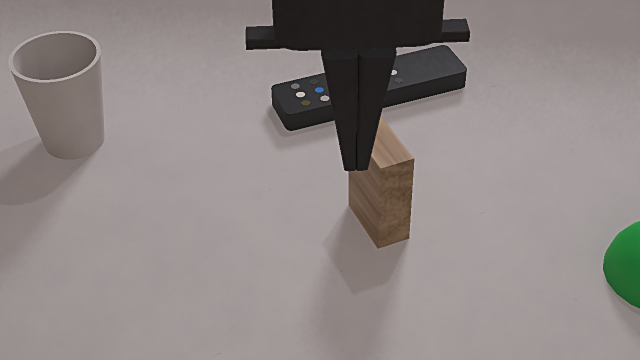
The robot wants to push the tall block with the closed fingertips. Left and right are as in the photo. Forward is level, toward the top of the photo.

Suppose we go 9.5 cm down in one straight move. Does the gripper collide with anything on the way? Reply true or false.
false
